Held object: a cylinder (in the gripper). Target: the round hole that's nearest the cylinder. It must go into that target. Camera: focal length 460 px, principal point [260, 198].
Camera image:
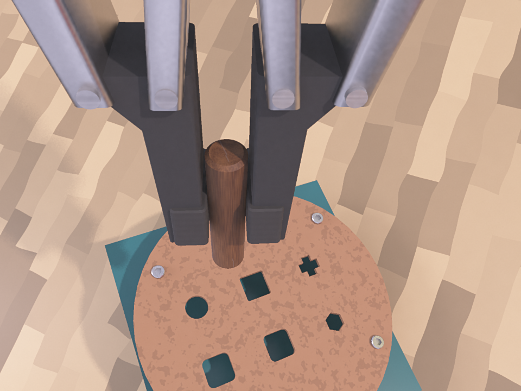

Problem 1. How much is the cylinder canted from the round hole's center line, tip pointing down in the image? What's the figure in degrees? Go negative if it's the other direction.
9.3

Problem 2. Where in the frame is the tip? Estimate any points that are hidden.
[228, 255]

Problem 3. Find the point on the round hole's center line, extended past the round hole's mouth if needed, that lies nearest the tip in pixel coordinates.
[204, 255]

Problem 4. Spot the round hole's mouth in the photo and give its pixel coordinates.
[196, 307]

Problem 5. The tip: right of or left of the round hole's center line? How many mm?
Right, 8 mm

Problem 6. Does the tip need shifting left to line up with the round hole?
Yes

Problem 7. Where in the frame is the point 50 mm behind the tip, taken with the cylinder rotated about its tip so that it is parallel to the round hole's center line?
[246, 189]

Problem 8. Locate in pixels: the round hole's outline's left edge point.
[185, 306]

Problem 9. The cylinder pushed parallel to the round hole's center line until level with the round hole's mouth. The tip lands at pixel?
[213, 307]

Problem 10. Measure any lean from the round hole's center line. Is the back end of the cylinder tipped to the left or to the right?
left

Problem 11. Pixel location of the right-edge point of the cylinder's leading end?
[240, 255]

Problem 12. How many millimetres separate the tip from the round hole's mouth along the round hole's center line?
Can't tell exactly from nearly end-on: probably 72 to 97 mm. A look from the side would settle it.

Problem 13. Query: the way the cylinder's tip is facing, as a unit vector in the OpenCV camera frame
[-0.05, 0.58, 0.81]
